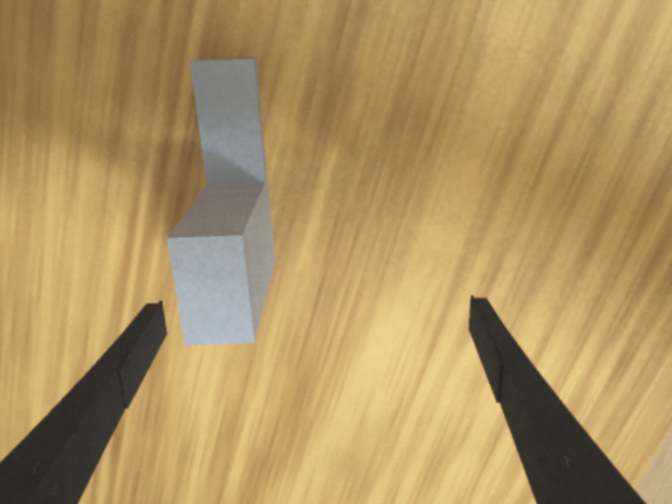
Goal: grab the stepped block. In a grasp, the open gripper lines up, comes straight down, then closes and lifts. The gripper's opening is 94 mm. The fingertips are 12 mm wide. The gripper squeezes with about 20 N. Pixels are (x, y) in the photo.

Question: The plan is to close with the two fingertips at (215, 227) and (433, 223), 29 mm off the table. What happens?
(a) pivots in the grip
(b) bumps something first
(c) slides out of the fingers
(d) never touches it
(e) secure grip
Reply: b
